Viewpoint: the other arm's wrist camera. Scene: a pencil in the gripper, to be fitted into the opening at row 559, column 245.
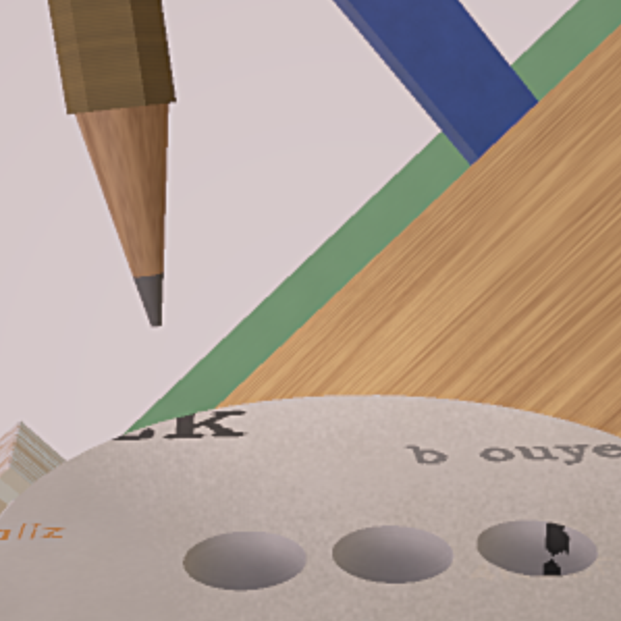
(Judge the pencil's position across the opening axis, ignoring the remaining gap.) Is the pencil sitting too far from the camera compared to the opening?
Yes

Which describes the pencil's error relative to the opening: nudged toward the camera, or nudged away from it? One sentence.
It's nudged away from the camera.

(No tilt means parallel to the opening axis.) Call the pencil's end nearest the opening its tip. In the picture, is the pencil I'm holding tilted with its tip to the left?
No

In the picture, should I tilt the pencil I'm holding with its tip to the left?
Yes

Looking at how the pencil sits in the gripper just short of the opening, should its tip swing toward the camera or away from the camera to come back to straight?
Its tip should swing 6° away from the camera.
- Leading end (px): (156, 326)
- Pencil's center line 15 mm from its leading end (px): (128, 152)
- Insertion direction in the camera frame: [-0.01, 0.93, 0.36]
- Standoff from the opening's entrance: 18.4 mm
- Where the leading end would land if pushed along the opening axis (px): (167, 515)
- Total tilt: 9°
